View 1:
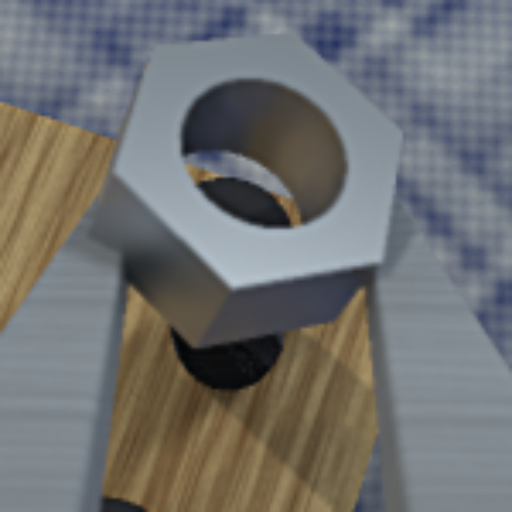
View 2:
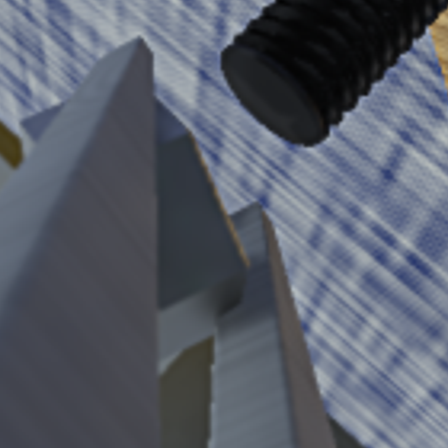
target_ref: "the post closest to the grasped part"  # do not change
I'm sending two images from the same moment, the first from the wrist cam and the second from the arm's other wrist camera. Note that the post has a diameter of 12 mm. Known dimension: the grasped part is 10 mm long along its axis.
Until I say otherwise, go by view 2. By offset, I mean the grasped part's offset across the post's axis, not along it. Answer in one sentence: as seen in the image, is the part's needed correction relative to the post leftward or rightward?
Its needed correction is leftward.
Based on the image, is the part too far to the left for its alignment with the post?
No
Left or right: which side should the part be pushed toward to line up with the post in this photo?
left
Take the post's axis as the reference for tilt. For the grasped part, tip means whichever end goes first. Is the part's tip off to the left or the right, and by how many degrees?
The right, 20°
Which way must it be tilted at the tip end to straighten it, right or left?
left
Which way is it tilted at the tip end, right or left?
right
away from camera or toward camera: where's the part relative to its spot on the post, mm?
toward camera, 2 mm
